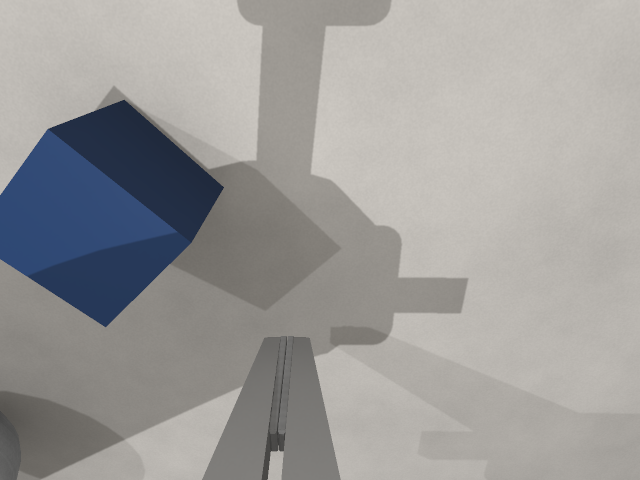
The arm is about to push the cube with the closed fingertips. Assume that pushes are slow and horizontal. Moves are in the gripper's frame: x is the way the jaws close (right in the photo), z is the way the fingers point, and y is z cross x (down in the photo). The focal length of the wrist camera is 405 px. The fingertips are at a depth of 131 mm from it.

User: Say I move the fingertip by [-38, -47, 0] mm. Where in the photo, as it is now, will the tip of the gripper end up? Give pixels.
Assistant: [138, 209]

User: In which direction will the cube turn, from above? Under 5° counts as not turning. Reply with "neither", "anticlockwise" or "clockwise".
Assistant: anticlockwise

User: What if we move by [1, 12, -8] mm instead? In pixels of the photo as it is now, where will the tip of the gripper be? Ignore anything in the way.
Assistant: [291, 389]
